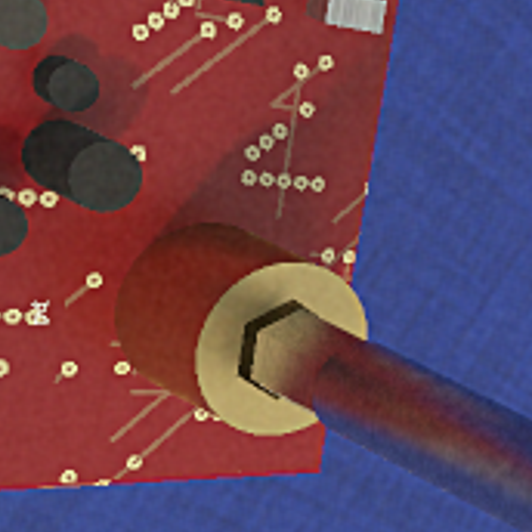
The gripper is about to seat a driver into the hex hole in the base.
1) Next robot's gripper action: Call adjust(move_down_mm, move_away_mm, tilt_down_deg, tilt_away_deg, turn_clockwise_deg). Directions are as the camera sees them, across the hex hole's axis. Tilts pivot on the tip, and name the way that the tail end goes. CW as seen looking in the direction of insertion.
adjust(-0.1, 0.2, 0, 0, 0)
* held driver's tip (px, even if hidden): (290, 353)
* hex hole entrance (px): (285, 349)
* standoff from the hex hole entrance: 1 mm
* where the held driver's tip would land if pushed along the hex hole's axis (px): (283, 349)
